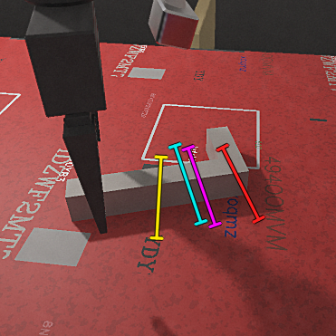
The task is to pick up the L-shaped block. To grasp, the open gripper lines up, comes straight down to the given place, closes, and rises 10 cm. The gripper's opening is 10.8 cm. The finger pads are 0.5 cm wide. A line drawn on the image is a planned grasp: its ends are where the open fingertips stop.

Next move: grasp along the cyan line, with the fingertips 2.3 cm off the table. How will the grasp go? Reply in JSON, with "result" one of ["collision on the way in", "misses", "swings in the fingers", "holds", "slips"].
{"result": "holds"}
